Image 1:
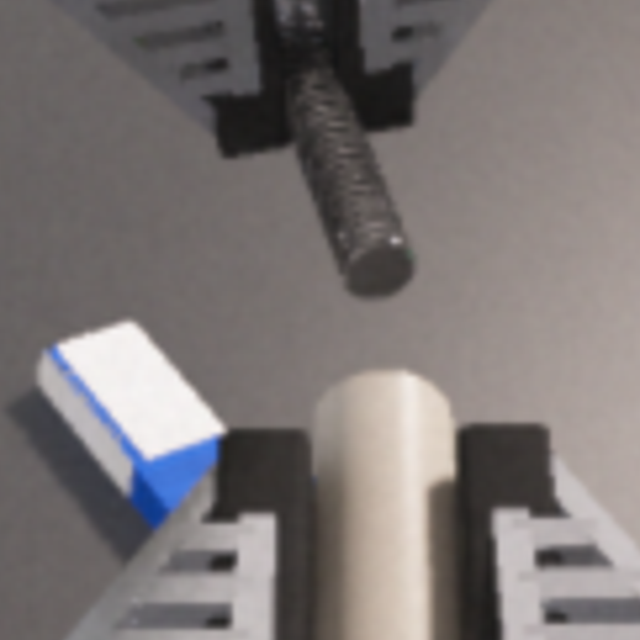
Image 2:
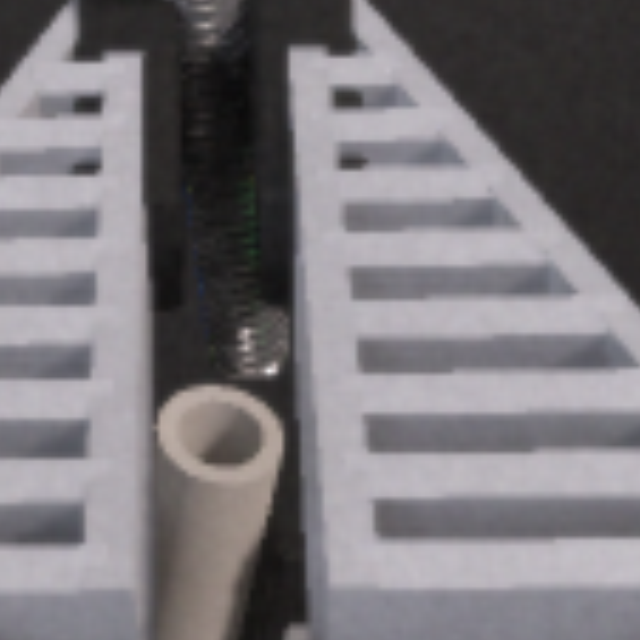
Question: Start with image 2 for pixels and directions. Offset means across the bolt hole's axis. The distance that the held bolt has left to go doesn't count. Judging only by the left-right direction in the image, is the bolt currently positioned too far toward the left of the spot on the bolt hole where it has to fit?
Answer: No
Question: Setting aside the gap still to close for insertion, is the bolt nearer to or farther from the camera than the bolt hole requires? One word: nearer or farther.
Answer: nearer
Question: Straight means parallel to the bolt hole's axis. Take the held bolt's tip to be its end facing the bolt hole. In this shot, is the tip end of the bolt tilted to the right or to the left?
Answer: It's tilted to the right.
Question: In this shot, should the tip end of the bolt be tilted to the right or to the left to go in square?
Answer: It should be tilted to the left.
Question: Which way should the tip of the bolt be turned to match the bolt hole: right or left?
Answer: Left
